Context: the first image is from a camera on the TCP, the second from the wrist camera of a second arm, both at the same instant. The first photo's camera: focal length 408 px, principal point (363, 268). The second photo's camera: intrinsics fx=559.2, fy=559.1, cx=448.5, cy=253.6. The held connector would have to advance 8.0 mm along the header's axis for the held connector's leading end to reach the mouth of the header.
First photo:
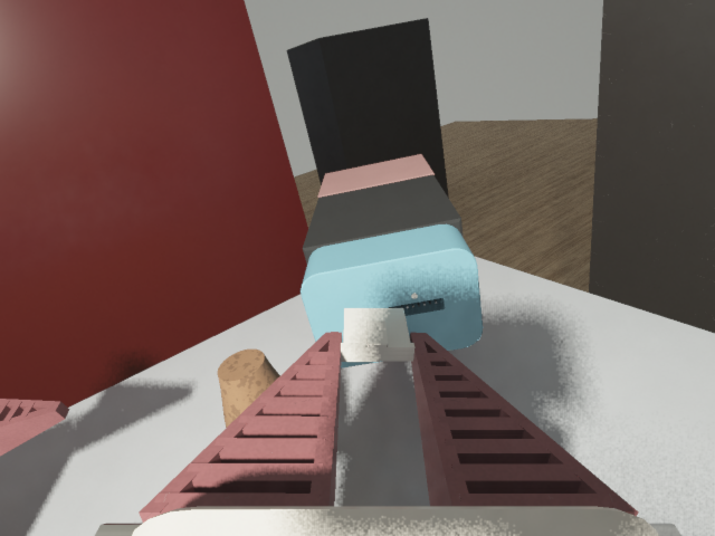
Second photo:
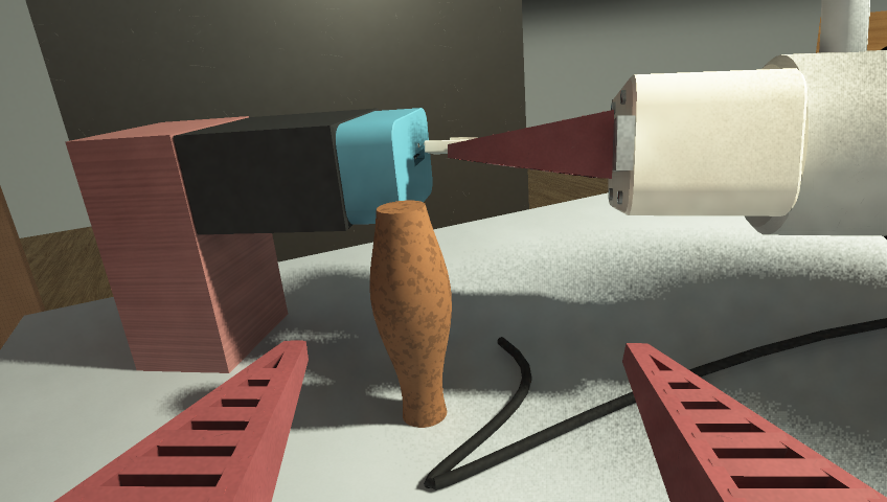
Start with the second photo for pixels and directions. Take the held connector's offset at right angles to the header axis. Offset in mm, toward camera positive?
14.7 mm
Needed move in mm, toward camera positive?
-14.7 mm
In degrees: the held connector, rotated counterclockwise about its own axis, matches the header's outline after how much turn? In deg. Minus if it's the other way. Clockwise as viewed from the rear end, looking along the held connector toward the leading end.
12
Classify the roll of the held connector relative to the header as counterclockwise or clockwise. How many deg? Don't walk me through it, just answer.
clockwise, 12°
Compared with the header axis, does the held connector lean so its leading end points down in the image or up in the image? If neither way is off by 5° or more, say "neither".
neither
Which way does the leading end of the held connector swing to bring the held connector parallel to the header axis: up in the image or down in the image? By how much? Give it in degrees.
down, 2°
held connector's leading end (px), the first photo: (373, 313)
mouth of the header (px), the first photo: (416, 308)
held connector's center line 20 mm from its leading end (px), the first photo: (377, 354)
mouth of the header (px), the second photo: (419, 157)
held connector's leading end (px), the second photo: (429, 147)
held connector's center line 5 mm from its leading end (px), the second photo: (441, 147)
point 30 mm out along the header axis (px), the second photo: (487, 153)
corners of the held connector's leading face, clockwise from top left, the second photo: (424, 140), (433, 143), (433, 154), (424, 152)
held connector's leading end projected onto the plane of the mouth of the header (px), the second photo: (410, 148)
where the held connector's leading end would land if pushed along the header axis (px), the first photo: (373, 300)
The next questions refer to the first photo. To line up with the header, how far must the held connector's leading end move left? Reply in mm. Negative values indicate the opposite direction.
-14.2
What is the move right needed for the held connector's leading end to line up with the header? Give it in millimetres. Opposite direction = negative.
14.2
